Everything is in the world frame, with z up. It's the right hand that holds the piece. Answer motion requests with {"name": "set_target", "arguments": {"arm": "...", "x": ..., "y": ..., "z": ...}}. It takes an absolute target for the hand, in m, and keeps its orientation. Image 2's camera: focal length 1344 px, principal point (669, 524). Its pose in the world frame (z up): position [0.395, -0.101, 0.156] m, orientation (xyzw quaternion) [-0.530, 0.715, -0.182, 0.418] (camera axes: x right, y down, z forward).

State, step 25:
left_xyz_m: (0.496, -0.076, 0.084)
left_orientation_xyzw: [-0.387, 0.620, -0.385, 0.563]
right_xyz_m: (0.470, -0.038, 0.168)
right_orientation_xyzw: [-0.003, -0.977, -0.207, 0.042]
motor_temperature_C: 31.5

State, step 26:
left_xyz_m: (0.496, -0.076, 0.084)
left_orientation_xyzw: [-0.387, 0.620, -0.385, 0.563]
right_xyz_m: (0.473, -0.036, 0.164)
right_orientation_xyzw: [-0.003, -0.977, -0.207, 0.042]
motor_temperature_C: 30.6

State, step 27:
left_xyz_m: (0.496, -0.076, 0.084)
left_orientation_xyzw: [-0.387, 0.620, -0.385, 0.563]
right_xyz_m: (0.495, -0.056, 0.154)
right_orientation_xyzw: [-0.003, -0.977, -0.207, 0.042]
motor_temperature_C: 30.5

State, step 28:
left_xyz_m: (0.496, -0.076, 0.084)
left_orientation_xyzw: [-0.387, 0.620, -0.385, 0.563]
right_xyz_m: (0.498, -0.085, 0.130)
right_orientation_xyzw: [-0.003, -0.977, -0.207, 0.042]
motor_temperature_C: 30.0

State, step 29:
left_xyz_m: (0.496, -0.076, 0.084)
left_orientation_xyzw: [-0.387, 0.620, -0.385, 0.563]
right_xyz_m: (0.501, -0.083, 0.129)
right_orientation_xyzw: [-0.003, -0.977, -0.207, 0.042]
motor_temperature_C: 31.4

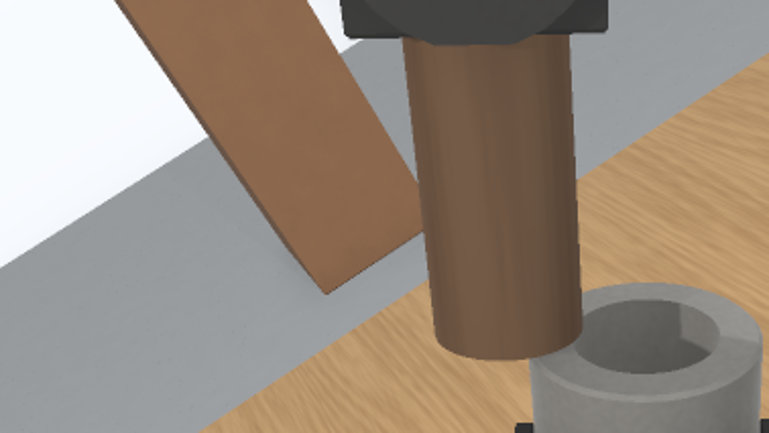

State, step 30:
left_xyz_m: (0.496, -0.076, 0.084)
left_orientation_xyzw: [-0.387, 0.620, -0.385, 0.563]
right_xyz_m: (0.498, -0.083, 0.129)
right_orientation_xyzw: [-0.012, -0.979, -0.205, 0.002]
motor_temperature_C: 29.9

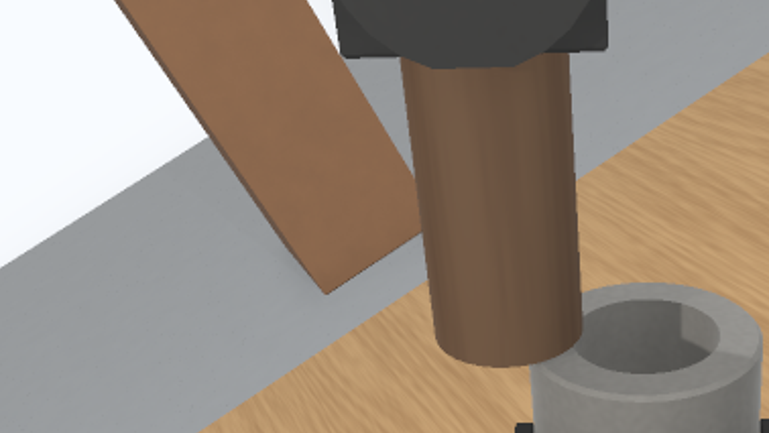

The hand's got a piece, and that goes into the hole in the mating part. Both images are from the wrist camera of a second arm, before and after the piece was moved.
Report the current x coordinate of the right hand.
0.498 m
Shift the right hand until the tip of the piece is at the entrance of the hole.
{"name": "set_target", "arguments": {"arm": "right", "x": 0.497, "y": -0.094, "z": 0.124}}
